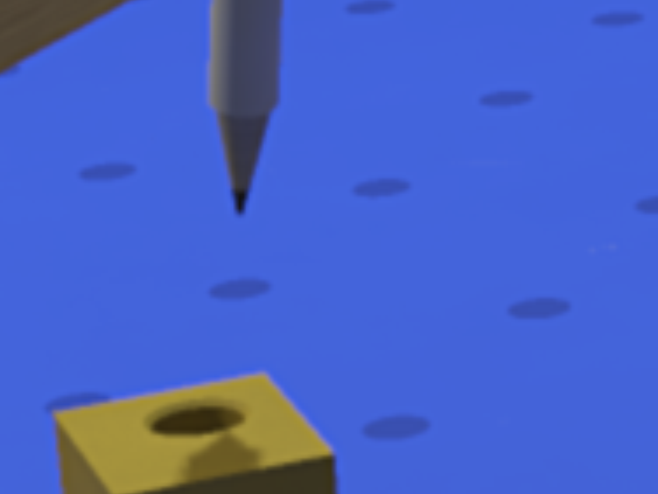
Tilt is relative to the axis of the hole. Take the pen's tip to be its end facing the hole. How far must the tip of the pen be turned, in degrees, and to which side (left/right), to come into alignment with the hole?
6 degrees, right

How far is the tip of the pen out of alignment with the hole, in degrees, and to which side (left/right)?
6 degrees, left

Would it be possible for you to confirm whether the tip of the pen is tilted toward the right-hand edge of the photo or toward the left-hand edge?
It is tilted toward the left-hand edge.

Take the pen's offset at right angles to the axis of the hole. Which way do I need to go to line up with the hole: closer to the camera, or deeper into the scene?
Closer to the camera.

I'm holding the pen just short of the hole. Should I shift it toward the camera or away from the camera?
I should shift it toward the camera.

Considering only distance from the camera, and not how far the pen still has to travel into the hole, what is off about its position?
It is too far from the camera

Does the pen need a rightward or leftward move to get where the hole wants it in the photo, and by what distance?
Leftward, 8.1 mm

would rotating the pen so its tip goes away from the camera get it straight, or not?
no

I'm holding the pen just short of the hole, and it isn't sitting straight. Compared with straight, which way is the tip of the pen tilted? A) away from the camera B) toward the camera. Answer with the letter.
A

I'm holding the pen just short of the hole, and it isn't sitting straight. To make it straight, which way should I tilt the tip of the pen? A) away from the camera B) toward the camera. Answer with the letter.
B
